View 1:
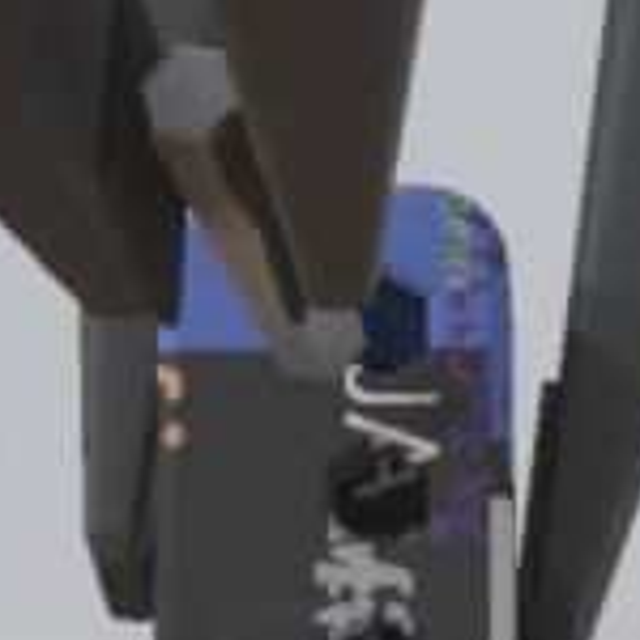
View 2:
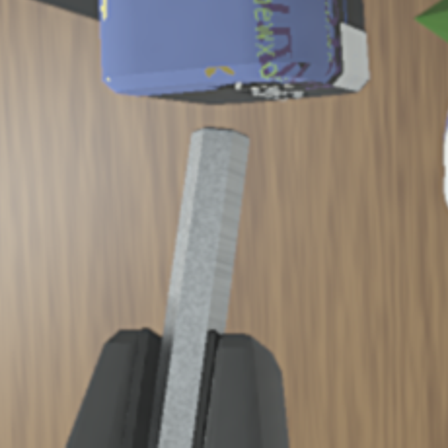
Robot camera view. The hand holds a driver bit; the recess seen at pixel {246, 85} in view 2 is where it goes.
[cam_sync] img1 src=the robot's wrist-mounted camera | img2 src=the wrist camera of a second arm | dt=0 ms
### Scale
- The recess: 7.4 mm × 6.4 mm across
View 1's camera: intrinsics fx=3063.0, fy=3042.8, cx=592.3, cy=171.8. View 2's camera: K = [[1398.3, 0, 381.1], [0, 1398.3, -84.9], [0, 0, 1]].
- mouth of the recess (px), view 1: (381, 324)
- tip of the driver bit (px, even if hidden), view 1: (319, 338)
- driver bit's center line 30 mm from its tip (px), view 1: (220, 149)
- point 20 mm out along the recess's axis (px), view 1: (364, 273)
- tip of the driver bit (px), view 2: (221, 132)
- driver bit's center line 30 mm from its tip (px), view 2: (183, 407)
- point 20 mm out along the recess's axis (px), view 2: (256, 265)
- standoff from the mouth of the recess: 5.0 mm
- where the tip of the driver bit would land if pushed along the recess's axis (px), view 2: (219, 88)
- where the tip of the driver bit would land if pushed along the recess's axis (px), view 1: (324, 350)
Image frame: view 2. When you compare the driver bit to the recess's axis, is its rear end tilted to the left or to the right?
left
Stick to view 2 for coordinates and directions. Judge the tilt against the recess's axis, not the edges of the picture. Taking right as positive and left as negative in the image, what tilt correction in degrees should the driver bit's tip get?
-10.4°
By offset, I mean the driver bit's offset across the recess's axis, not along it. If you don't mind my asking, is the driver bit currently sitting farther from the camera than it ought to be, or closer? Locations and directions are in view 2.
farther
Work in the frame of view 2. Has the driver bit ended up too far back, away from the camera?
Yes
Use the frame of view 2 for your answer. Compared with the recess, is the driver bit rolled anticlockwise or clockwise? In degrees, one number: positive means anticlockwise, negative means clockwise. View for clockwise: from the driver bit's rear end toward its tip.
+17.4
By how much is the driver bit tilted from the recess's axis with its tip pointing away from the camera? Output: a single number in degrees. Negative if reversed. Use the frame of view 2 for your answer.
+10.2
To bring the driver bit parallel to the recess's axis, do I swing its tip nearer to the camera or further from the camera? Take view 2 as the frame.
nearer
